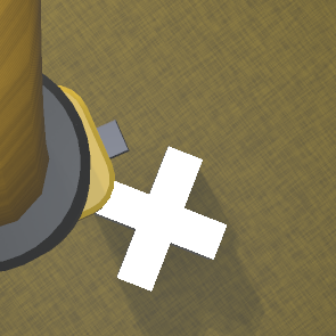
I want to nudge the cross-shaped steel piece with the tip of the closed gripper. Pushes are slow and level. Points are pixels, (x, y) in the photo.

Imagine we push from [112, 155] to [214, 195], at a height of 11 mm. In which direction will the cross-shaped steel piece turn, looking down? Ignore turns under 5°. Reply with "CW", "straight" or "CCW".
CW

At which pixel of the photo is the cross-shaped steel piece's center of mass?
[158, 219]

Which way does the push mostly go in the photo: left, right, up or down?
right
